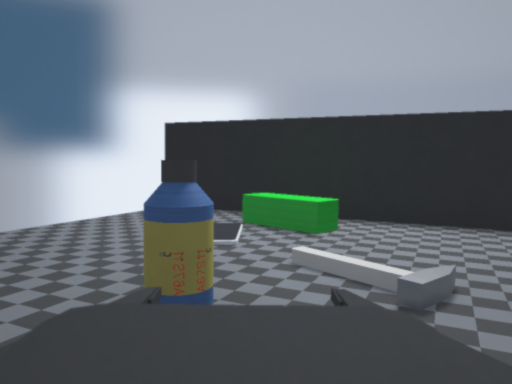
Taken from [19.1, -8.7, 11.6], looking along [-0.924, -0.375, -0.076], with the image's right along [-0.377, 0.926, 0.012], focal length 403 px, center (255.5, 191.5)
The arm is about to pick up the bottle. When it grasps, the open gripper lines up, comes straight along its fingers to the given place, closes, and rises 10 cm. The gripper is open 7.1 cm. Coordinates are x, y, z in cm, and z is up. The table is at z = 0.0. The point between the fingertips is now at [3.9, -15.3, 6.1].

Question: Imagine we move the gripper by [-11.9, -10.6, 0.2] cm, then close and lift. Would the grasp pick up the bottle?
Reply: Yes

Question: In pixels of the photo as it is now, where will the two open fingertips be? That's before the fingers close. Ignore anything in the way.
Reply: [138, 226] and [228, 227]

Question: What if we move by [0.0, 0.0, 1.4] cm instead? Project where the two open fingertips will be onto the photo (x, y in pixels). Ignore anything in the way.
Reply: [160, 258] and [330, 260]

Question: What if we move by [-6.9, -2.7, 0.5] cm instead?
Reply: [192, 243] and [310, 245]
